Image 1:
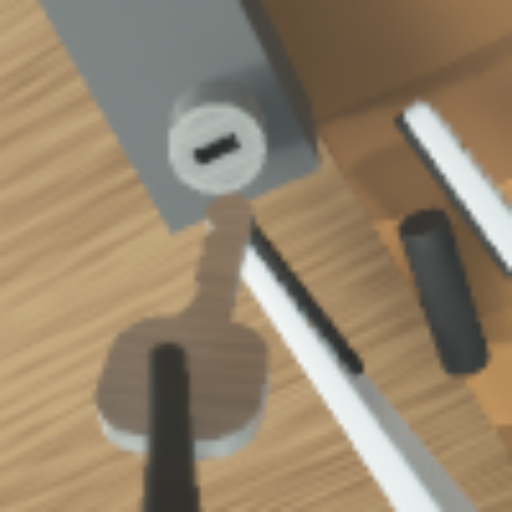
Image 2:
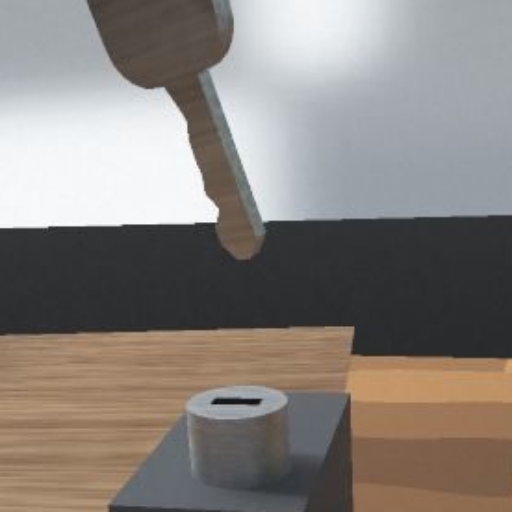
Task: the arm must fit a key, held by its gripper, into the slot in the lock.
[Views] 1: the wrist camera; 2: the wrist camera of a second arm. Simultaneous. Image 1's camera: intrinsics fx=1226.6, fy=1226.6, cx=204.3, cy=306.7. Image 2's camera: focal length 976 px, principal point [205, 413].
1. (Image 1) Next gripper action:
Tilt the key's rear end 9° right and 14° toward the camera, pivoting on its tip. Twist it 24° counterclockwise, as seen from its rear end. Shift the key 2.9 mm left and 2.1 mm away from the camera. Then guide it straight in.
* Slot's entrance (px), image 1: [216, 149]
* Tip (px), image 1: [232, 199]
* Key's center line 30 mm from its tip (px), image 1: [198, 331]
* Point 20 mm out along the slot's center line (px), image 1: [215, 197]
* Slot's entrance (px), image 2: [236, 401]
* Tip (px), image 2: [248, 255]
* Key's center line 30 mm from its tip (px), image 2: [181, 72]
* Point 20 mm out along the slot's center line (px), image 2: [228, 286]
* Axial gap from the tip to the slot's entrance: 24.8 mm
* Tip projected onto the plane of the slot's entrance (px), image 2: [257, 400]
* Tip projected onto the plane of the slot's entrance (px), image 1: [232, 138]

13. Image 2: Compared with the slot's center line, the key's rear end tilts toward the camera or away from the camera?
Toward
